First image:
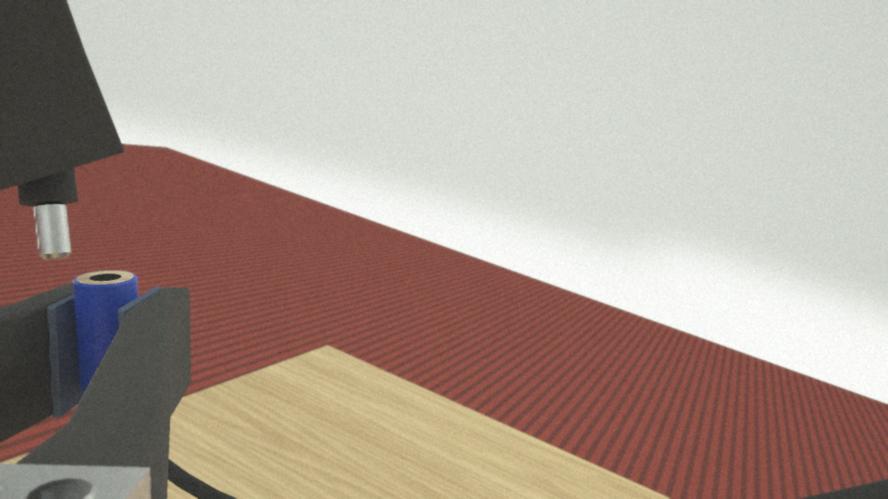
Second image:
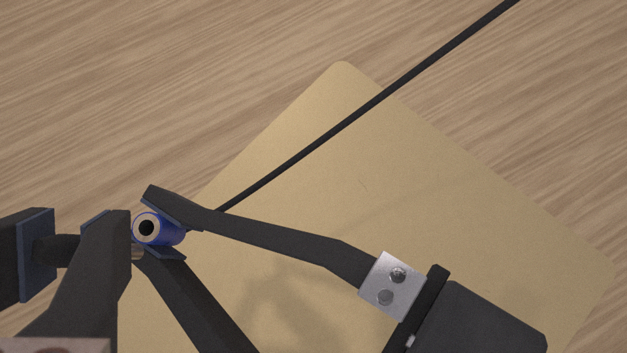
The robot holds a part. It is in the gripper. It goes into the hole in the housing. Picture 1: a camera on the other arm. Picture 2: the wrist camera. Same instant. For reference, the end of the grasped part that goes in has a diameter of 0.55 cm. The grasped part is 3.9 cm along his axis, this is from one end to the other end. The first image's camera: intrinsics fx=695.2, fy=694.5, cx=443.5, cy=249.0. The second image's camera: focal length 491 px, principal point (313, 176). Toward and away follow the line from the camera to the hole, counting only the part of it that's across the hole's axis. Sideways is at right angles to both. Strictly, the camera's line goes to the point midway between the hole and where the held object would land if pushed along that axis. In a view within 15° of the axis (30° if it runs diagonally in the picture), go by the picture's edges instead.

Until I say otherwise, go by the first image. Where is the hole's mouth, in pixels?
(105, 277)
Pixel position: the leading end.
(55, 258)
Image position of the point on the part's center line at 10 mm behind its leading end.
(49, 207)
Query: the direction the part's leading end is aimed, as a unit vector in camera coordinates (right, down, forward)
[0.12, 0.99, -0.02]
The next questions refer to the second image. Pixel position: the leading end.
(139, 251)
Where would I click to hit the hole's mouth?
(146, 227)
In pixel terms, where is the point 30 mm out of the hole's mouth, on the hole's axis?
(100, 221)
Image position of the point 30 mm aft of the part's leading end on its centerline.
(64, 250)
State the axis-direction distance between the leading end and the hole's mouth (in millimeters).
4.9 mm
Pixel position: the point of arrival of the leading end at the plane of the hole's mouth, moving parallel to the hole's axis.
(146, 251)
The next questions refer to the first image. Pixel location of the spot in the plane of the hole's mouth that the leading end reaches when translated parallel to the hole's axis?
(57, 282)
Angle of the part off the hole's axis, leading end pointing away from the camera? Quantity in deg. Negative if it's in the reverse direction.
-17
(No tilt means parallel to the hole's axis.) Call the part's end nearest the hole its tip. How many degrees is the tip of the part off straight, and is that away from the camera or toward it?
17°, toward the camera
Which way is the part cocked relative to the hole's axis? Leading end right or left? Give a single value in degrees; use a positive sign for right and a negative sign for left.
2
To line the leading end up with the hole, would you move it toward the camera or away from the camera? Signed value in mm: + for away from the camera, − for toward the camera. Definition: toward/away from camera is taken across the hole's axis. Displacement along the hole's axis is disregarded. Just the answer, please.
1.4
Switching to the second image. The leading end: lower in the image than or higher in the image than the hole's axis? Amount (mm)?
Lower, 8.5 mm
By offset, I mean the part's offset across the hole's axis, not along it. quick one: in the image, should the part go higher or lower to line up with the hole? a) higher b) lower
a
